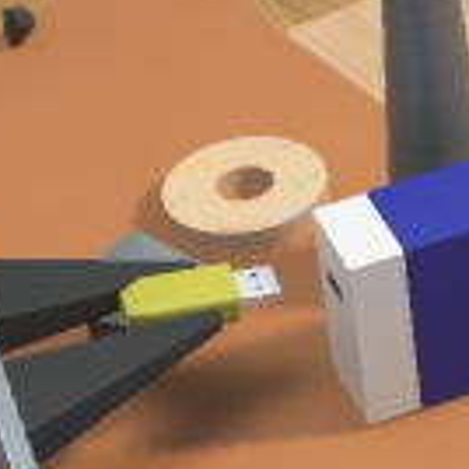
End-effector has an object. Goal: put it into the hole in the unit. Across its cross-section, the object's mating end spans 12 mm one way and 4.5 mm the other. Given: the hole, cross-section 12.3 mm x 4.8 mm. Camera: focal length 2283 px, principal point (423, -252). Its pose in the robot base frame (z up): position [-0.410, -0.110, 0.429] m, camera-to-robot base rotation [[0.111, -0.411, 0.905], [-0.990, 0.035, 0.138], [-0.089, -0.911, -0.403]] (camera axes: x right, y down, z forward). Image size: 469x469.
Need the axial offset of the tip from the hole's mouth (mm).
14.4

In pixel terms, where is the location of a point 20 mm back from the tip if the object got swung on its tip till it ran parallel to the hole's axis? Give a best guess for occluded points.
(207, 305)

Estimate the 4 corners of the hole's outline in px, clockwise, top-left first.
(326, 265), (340, 290), (342, 304), (328, 279)

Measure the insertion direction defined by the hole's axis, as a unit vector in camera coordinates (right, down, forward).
[0.93, -0.22, 0.30]

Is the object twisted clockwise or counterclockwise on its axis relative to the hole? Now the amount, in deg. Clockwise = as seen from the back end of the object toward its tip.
Unclear from this view: probably between 23.0° clockwise and 14.0° counterclockwise. A closer look or another angle would help.

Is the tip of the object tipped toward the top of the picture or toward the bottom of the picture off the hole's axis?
down

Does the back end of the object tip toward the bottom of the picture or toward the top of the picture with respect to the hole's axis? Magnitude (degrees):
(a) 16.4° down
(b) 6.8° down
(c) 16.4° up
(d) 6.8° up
d

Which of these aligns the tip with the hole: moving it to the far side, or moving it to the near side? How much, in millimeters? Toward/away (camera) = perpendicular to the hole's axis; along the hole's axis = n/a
Hard to tell from this view: somewhere between 24.0 mm to the near side and 4.0 mm to the near side. A closer look or another angle would help.

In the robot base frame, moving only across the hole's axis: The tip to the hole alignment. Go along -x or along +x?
-x

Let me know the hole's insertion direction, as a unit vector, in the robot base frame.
[0.47, -0.88, 0.00]

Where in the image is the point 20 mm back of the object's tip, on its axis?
(206, 296)

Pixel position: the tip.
(276, 284)

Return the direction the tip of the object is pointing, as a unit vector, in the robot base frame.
[0.42, -0.90, -0.11]

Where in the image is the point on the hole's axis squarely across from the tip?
(285, 300)

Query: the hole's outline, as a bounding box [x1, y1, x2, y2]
[326, 265, 342, 304]

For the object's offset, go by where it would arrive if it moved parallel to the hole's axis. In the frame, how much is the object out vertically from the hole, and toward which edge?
4.9 mm, toward the top edge

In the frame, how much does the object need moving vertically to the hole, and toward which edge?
4.9 mm, toward the bottom edge

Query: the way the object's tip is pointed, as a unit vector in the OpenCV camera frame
[0.95, -0.10, 0.30]

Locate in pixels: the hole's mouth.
(334, 284)

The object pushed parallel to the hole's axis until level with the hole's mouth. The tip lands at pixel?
(324, 269)
